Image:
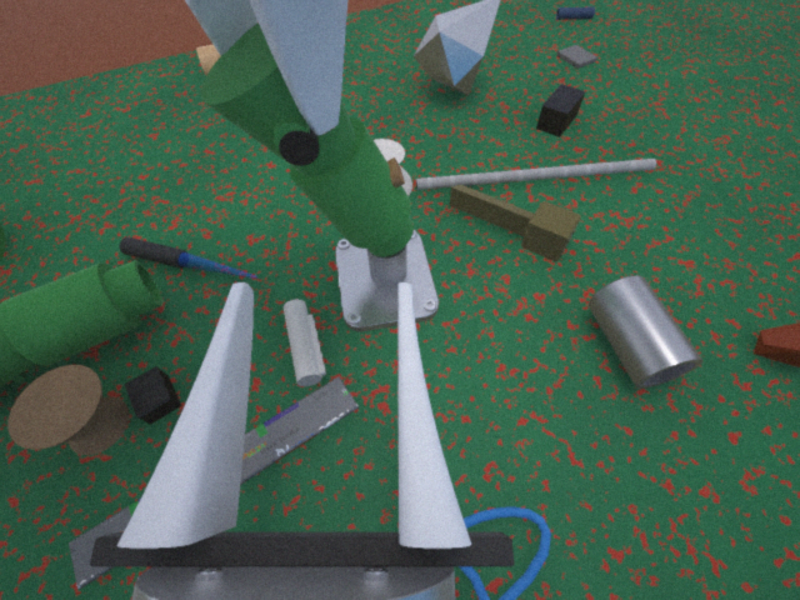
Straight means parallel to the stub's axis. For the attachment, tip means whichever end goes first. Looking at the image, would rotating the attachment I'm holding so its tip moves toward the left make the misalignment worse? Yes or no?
No
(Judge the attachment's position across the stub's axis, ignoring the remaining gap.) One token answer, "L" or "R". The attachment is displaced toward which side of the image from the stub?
R
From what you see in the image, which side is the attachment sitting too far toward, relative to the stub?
The right
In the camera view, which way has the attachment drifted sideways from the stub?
To the right
